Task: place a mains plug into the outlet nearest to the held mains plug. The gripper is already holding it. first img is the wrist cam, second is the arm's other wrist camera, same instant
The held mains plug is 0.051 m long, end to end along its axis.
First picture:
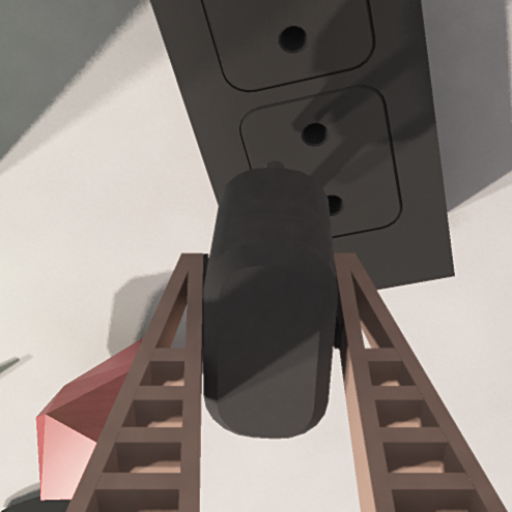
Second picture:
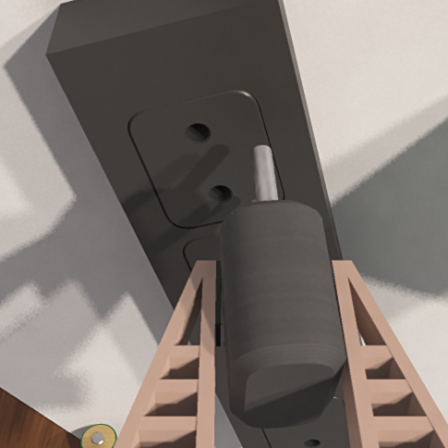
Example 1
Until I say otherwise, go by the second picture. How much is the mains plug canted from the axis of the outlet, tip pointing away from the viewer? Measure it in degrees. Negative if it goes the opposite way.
-12
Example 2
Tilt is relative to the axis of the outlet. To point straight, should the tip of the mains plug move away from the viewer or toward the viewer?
away
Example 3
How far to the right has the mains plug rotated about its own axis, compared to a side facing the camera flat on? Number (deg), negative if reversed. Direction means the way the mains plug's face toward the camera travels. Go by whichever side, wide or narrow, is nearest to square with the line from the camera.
7
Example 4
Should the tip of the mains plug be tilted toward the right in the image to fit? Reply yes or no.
yes
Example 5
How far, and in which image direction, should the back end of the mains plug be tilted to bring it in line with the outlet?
3° to the left
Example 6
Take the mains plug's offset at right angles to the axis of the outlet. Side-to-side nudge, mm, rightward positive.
-11 mm
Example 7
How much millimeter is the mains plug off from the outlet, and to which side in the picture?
11 mm to the right
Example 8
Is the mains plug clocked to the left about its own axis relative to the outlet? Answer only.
no
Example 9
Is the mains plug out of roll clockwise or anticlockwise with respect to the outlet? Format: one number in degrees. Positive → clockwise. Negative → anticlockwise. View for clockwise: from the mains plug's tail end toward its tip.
15
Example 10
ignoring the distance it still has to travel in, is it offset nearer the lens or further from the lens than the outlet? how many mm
nearer the lens, 4 mm
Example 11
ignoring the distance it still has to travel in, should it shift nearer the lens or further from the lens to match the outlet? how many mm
further from the lens, 4 mm
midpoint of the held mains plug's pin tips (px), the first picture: [273, 211]
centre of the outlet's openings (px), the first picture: [323, 171]
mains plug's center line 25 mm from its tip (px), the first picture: [270, 271]
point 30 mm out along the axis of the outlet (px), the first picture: [337, 263]
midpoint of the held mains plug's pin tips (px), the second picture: [258, 177]
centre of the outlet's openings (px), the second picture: [209, 165]
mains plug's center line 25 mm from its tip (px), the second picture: [271, 275]
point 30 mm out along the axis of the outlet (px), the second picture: [209, 259]
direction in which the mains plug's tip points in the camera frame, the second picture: [-0.08, -0.83, 0.56]
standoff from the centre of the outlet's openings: 9 mm
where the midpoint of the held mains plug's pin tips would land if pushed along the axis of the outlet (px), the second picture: [257, 151]
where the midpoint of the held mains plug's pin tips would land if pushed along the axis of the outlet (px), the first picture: [271, 185]
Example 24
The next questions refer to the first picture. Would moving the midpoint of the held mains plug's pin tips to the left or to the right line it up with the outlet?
right
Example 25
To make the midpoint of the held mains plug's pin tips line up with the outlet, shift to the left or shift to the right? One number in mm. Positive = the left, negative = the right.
-11
